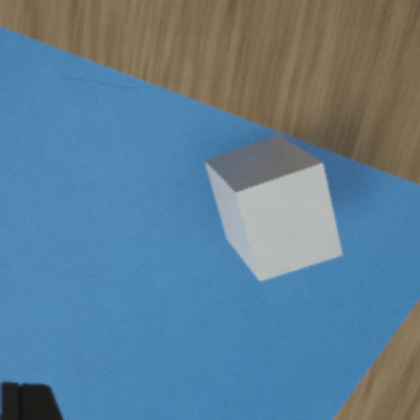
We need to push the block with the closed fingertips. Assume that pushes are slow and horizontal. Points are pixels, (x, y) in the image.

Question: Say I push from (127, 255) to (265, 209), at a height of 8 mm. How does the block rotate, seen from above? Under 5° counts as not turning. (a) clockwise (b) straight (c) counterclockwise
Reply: c
